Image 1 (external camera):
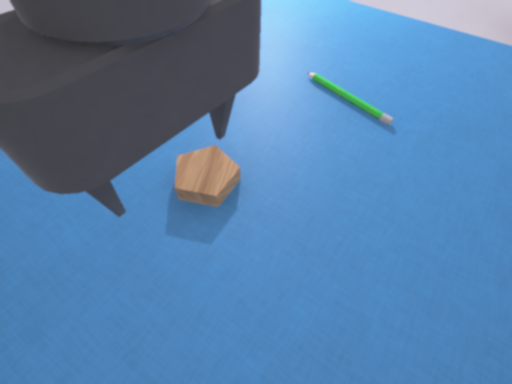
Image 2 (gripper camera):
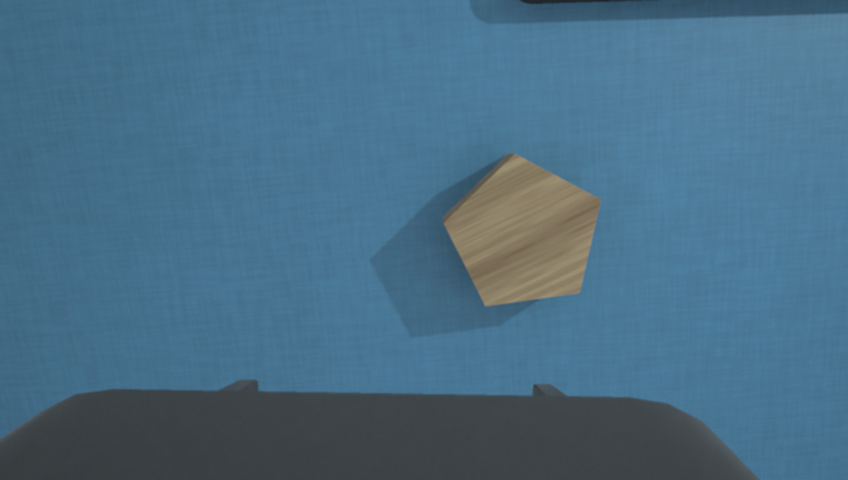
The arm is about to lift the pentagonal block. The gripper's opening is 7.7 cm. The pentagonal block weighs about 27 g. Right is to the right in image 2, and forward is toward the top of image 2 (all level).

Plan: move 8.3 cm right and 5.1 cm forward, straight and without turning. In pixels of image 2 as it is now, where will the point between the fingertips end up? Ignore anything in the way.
(712, 207)

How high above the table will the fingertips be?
8.3 cm

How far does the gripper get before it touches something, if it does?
All the way

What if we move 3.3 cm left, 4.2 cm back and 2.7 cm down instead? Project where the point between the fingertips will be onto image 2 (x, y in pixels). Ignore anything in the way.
(308, 460)

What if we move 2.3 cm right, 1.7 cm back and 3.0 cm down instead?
(468, 392)

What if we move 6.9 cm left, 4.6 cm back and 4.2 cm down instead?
(224, 446)

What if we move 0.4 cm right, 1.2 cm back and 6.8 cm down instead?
(416, 337)

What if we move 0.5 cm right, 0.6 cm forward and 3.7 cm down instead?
(417, 321)

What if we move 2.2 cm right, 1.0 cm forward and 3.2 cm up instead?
(487, 421)

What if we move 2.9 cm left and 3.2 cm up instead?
(247, 459)

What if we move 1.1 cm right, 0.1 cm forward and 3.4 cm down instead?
(434, 339)
